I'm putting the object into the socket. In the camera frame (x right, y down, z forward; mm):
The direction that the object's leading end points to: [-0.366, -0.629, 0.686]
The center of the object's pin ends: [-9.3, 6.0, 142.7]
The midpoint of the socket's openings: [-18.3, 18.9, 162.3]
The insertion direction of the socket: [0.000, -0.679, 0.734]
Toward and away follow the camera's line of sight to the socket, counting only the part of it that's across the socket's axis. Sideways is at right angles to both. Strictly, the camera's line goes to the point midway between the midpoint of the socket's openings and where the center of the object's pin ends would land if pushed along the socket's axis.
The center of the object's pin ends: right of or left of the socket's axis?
right
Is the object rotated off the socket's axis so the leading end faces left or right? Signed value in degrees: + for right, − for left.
-21
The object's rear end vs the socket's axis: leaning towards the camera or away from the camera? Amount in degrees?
towards, 3°
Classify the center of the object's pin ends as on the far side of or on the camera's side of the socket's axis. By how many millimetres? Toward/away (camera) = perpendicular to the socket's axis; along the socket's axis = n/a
camera's side, 24 mm
